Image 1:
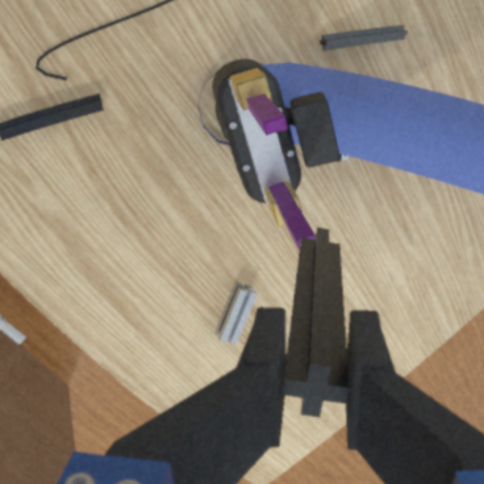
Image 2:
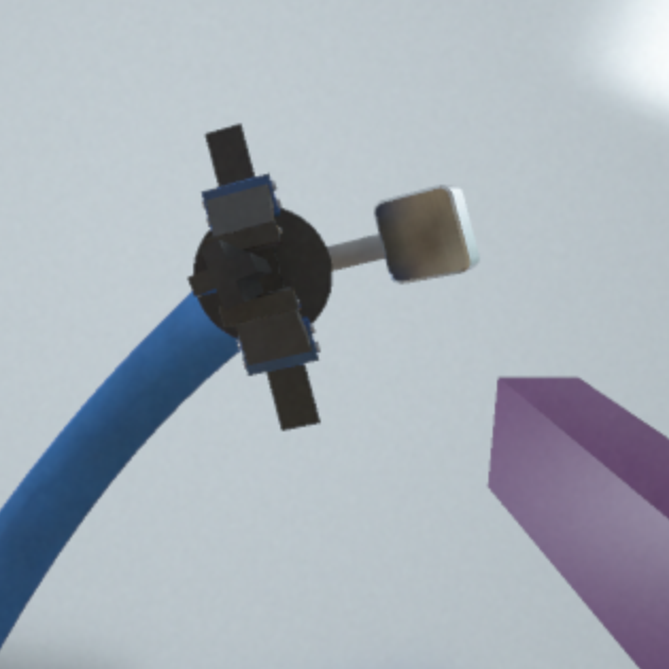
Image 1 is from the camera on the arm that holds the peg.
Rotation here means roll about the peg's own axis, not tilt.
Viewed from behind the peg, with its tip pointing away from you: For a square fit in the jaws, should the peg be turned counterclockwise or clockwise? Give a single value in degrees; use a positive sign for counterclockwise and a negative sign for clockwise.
8

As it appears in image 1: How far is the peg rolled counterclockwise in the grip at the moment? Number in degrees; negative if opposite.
-8

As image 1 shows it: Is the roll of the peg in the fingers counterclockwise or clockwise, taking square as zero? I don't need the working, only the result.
clockwise

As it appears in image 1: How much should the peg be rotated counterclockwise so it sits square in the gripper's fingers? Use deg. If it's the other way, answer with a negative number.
8
